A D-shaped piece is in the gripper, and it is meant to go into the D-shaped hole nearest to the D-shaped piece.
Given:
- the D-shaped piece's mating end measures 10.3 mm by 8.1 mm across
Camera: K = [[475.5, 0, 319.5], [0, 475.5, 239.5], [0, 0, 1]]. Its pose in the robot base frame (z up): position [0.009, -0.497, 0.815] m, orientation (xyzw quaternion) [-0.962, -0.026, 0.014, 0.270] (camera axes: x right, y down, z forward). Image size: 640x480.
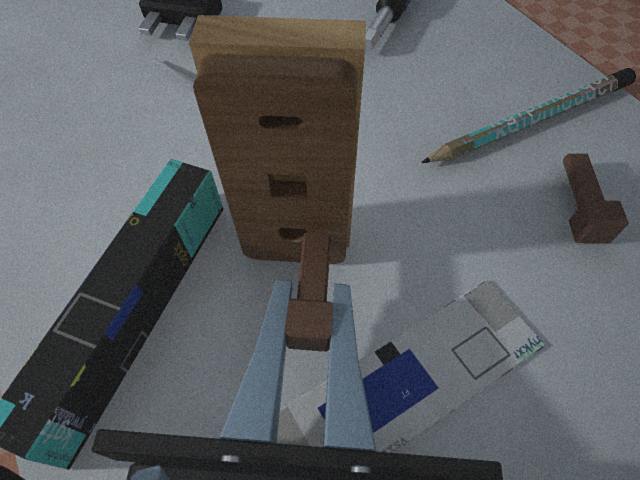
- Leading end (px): (317, 238)
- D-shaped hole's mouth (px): (293, 233)
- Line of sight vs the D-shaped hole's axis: 58.4°
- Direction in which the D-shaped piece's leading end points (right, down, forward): [0.07, -0.85, 0.52]
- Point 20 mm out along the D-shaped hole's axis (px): (287, 282)
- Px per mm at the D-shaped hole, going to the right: 2.7
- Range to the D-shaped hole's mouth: 17.6 cm
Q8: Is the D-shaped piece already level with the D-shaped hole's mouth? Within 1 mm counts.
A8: Yes
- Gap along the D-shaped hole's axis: 0.2 mm
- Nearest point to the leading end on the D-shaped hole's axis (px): (293, 234)
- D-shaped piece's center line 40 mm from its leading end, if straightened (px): (308, 342)
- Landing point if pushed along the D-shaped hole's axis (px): (317, 237)
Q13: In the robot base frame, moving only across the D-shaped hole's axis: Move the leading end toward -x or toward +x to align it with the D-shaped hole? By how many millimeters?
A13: -x, 8.8 mm
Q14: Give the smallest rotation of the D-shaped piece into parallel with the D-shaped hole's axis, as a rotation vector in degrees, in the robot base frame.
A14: [0, 0, 0]
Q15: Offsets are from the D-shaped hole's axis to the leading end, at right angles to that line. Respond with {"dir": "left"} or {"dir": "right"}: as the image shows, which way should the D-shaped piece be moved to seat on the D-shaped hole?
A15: {"dir": "left"}
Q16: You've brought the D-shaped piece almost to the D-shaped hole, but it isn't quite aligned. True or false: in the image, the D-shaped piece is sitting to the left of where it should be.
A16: False
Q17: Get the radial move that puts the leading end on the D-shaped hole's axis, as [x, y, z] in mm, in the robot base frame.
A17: [-8.8, 0.1, 1.9]
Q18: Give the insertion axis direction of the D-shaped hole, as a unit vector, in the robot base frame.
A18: [0.01, 1.00, 0.00]
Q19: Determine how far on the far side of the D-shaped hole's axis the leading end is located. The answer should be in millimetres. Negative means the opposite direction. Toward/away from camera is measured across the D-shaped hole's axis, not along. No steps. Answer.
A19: 1.0
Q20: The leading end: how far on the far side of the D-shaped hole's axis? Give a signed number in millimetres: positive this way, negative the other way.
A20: 1.0
